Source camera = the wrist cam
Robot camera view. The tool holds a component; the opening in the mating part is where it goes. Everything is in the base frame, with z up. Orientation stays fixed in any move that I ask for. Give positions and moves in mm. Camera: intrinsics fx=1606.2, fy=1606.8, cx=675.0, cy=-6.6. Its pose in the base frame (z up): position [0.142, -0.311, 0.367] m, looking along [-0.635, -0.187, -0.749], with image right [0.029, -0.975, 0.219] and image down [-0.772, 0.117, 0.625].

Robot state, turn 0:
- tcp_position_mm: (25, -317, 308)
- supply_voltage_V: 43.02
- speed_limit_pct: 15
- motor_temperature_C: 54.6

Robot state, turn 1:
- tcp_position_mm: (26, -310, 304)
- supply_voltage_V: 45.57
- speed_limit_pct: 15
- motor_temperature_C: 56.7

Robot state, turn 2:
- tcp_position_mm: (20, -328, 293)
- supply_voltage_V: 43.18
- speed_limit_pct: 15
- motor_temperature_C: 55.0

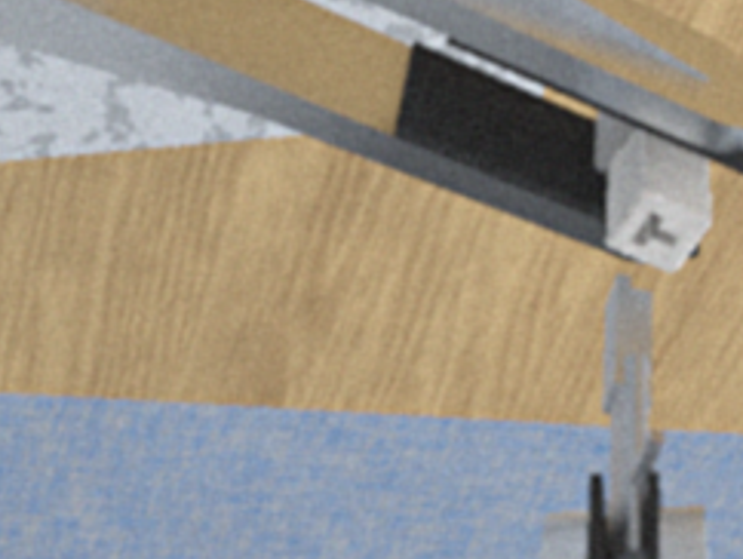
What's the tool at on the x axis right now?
20 mm
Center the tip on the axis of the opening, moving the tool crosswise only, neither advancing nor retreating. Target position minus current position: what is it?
(4, -3, 0)
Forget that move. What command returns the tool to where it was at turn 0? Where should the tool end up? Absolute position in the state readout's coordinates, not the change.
(25, -317, 308)
